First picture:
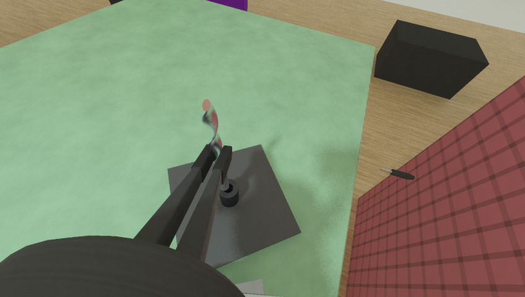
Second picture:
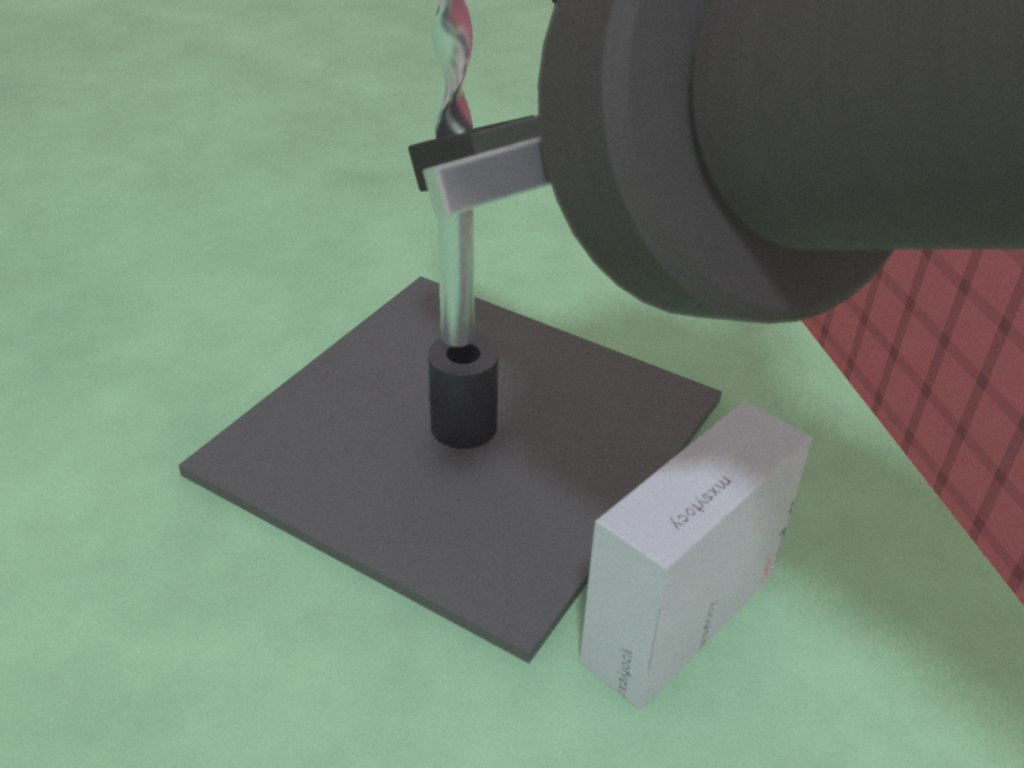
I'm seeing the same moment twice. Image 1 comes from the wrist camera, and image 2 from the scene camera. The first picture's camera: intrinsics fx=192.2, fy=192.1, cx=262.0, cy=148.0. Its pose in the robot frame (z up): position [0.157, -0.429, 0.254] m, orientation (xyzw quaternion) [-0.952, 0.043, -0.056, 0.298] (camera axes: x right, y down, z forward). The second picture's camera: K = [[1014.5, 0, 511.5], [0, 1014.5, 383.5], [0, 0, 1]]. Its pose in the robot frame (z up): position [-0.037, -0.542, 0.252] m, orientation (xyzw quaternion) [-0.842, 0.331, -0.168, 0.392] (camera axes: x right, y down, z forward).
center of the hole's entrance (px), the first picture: (228, 188)
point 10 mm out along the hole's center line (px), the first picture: (227, 184)
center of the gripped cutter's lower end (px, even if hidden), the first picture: (224, 186)
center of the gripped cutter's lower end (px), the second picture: (457, 339)
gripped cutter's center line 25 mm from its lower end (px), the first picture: (222, 176)
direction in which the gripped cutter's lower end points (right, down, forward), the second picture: [-0.02, 0.77, 0.64]
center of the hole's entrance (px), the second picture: (463, 353)
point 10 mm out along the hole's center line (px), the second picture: (463, 329)
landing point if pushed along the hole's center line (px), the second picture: (458, 359)
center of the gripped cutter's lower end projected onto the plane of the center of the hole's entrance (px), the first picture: (224, 189)

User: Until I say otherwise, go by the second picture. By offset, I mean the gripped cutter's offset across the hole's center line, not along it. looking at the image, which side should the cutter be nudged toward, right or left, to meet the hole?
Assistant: right

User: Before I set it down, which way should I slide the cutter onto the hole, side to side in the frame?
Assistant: Right
